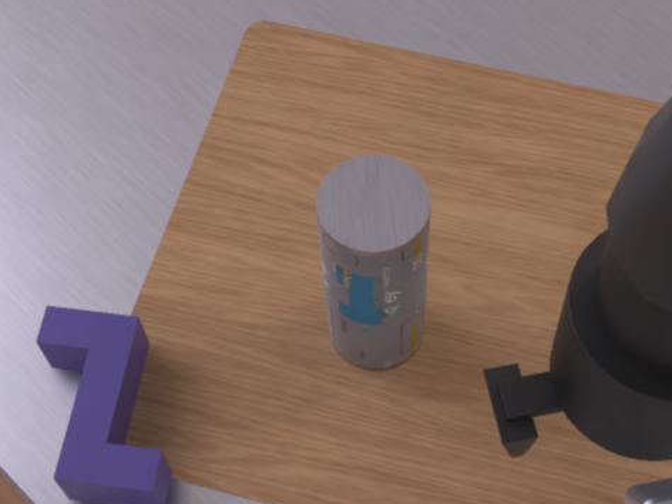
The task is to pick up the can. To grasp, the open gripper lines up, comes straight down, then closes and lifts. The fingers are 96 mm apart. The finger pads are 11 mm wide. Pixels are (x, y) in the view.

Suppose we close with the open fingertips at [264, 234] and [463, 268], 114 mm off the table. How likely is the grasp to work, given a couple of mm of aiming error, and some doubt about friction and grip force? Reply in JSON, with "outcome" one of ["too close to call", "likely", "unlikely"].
{"outcome": "likely"}
